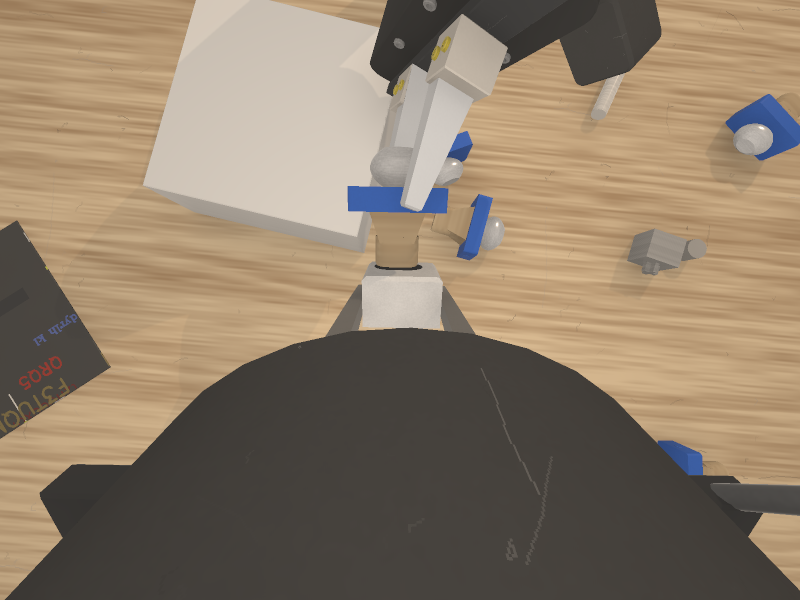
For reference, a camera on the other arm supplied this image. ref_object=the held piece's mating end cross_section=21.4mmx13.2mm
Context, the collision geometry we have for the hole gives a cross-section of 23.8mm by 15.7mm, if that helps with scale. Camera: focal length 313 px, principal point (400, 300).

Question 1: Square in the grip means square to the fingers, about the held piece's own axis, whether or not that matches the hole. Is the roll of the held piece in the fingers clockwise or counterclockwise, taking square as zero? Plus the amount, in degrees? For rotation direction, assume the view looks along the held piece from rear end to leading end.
clockwise, 19°

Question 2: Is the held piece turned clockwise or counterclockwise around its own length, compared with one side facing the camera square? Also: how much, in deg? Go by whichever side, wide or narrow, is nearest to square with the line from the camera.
0°

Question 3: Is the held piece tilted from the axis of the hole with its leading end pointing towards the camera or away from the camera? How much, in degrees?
0°

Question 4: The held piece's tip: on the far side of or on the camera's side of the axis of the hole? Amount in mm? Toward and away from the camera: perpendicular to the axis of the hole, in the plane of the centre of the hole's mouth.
Can't tell exactly from this view: probably between 7.0 mm to the camera's side and 3.0 mm to the far side. A closer look or another angle would help.

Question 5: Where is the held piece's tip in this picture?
(396, 264)

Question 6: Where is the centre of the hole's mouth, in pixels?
(398, 266)

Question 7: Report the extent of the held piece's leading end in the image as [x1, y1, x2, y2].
[376, 262, 416, 267]

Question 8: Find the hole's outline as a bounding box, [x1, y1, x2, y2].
[375, 262, 421, 270]

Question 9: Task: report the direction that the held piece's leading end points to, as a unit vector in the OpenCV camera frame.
[-0.02, 0.95, 0.32]

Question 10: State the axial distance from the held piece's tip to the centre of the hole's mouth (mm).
1.0 mm

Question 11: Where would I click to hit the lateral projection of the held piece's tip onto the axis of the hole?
(398, 264)

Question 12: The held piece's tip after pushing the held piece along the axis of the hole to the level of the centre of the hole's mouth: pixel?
(396, 266)

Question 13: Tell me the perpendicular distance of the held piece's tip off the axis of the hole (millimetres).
1.2 mm

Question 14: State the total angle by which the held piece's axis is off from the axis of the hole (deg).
0°
